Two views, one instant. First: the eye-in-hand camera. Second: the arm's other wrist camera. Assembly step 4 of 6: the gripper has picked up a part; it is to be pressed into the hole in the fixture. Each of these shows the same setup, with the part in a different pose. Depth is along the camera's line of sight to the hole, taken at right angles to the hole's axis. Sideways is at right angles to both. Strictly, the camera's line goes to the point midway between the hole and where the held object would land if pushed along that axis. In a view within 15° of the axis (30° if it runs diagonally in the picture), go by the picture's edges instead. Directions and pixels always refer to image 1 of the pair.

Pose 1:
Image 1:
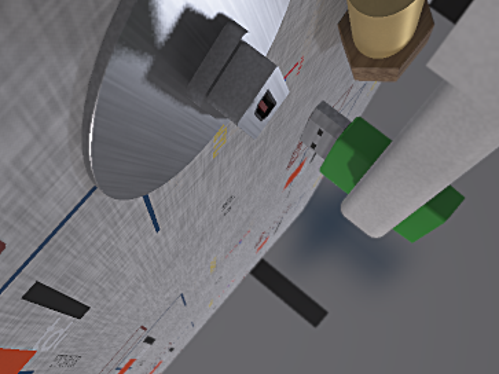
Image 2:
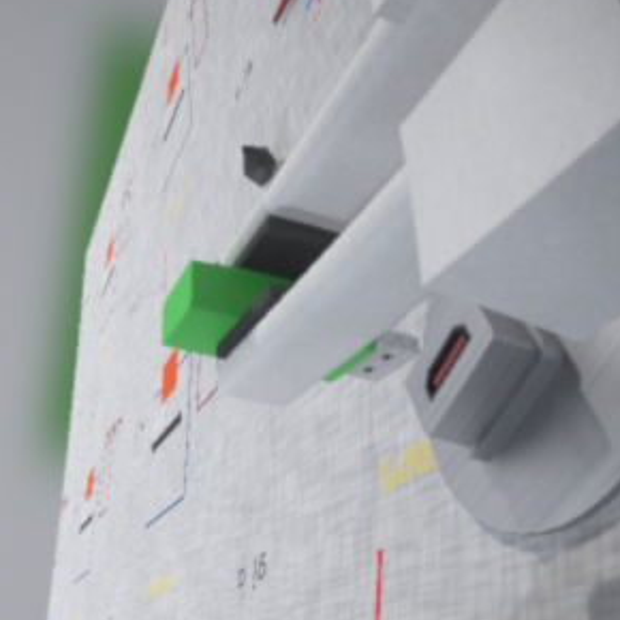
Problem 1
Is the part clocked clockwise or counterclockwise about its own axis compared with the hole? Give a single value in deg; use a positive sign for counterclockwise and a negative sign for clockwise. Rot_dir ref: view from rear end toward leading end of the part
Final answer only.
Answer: -29
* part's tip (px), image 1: [309, 123]
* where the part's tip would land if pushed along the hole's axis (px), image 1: [273, 95]
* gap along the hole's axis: 11.8 mm

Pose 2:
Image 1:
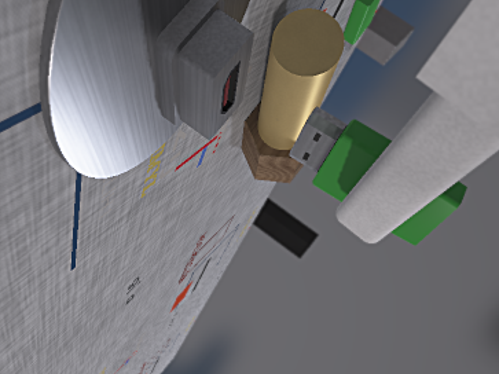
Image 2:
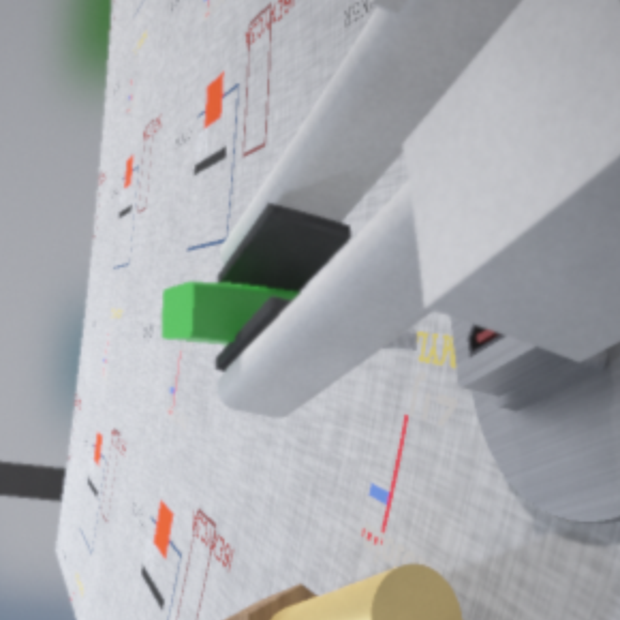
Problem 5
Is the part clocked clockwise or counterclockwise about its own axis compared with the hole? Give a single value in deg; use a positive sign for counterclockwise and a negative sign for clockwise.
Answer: -22
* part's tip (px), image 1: [300, 133]
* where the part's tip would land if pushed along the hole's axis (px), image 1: [238, 90]
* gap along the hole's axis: 19.8 mm

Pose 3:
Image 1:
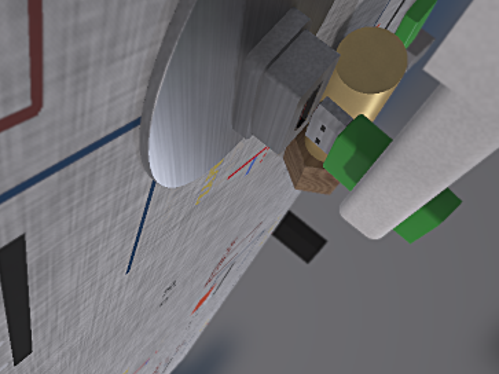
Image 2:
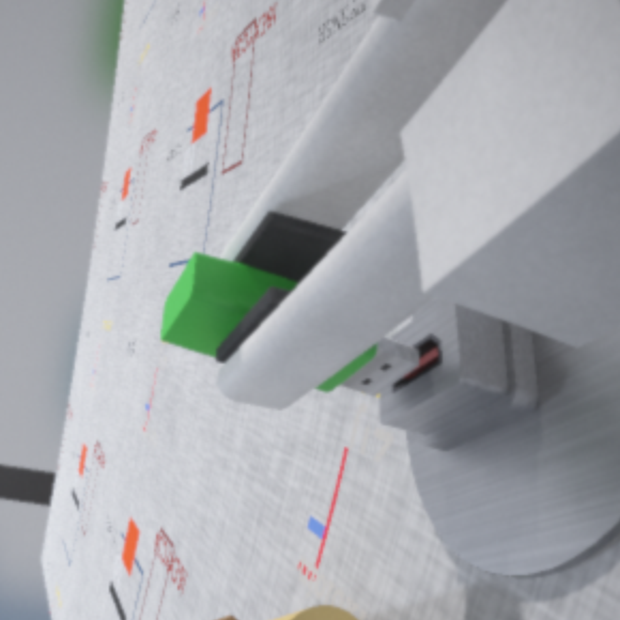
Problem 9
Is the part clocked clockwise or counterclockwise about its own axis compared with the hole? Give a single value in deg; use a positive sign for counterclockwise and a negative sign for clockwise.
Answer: 4
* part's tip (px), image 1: [314, 118]
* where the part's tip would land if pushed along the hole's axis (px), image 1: [306, 112]
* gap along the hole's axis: 2.4 mm

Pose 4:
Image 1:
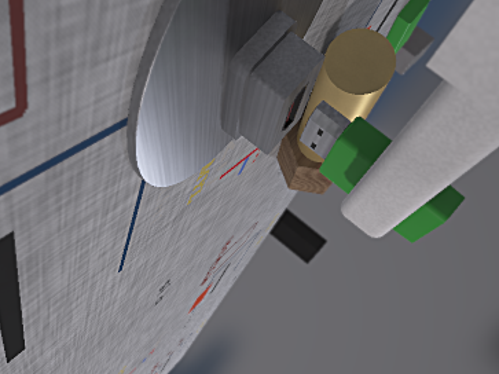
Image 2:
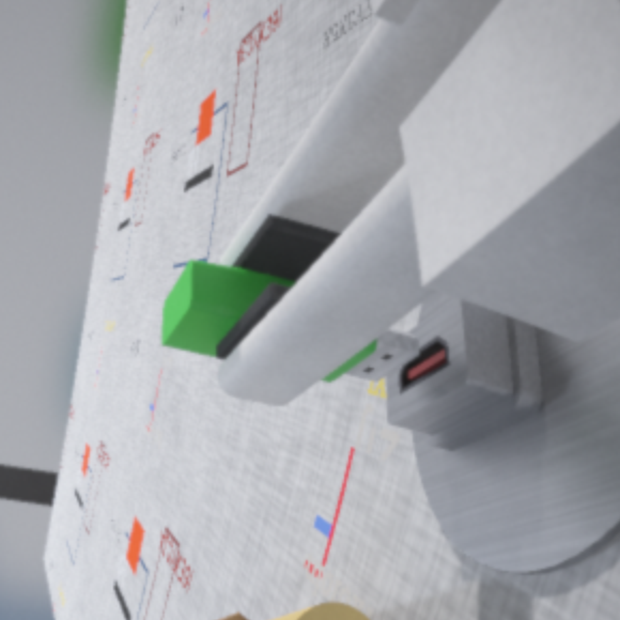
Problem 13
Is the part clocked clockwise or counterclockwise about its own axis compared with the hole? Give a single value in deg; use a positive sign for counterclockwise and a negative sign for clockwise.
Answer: 0
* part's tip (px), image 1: [309, 123]
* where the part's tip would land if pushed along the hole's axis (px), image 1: [293, 110]
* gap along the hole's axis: 5.2 mm

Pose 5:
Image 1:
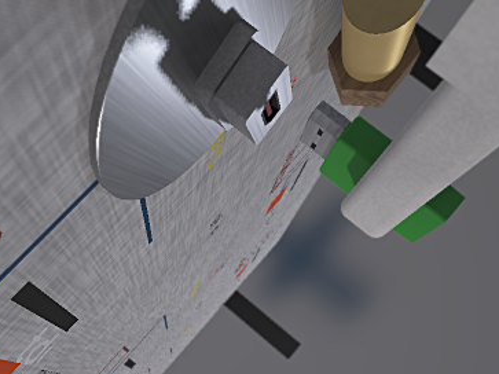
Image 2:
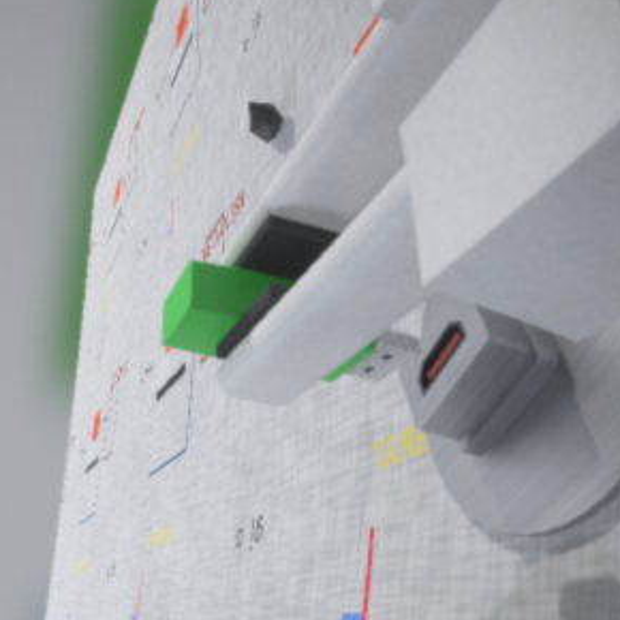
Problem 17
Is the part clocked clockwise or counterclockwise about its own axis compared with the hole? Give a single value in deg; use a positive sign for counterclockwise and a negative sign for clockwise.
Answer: -23
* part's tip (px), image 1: [309, 123]
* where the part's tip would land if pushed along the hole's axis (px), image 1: [278, 99]
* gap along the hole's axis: 9.9 mm
